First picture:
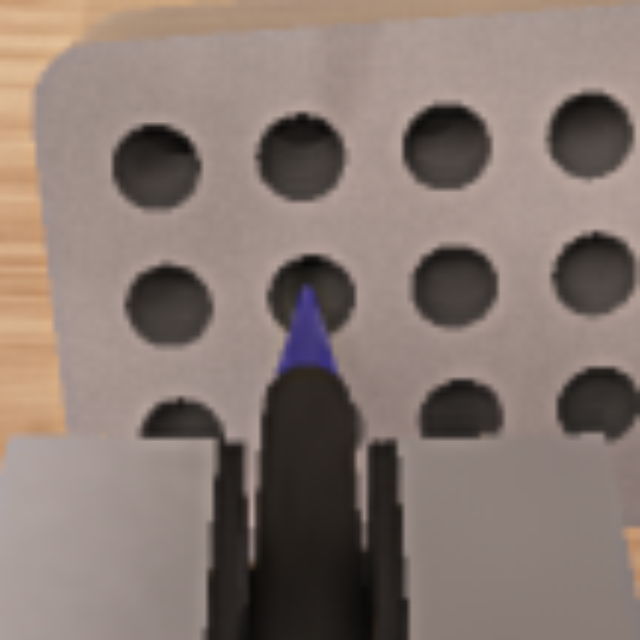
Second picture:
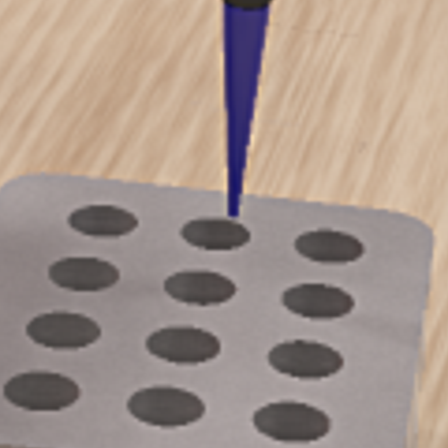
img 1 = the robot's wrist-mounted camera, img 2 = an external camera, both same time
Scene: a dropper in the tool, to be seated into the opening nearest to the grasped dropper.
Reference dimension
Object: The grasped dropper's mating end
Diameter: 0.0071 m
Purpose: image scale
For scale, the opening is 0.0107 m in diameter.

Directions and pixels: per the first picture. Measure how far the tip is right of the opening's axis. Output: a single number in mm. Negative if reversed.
-0.5
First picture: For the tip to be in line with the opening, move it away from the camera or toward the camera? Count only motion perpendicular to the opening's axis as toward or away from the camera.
away
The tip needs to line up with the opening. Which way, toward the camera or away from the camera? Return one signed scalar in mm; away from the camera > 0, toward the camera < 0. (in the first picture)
4.2
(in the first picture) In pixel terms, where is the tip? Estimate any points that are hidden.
(307, 293)
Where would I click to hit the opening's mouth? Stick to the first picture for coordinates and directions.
(311, 297)
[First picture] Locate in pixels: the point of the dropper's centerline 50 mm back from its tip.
(307, 470)
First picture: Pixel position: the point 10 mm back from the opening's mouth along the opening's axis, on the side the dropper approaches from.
(311, 322)
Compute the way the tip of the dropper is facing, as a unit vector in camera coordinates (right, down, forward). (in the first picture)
[0.00, -0.11, 0.99]
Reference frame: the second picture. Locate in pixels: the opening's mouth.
(199, 287)
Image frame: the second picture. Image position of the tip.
(233, 216)
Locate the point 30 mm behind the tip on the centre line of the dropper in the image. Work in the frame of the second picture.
(244, 27)
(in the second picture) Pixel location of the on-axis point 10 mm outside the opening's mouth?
(203, 227)
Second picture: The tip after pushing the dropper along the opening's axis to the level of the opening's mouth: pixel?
(228, 290)
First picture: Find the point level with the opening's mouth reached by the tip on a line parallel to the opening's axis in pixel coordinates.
(307, 264)
